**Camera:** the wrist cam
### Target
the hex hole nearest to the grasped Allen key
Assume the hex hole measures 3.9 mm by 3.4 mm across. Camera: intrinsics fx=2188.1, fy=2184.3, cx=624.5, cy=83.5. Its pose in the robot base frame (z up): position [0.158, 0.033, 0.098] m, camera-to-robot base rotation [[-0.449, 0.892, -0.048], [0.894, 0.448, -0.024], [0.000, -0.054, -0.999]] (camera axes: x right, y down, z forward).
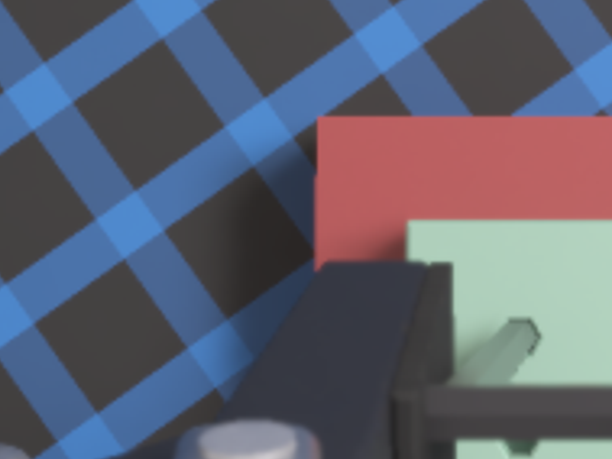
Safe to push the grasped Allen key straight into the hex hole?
Yes. It's lined up and straight, so slide it straight in.
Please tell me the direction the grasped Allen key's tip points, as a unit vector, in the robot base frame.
[0.01, 0.00, -1.00]
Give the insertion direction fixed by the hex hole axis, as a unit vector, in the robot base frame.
[0.00, 0.00, -1.00]
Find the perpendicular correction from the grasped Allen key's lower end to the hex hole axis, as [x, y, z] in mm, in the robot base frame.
[0.1, 0.0, 0.0]
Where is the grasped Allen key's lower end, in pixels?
[518, 337]
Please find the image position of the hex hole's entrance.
[518, 337]
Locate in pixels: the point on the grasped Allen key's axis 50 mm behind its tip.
[486, 377]
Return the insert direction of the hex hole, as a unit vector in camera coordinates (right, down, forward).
[0.00, 0.05, 1.00]
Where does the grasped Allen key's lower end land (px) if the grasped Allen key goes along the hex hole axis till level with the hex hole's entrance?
[518, 336]
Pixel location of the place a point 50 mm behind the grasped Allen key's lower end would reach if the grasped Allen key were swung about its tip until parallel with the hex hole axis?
[483, 381]
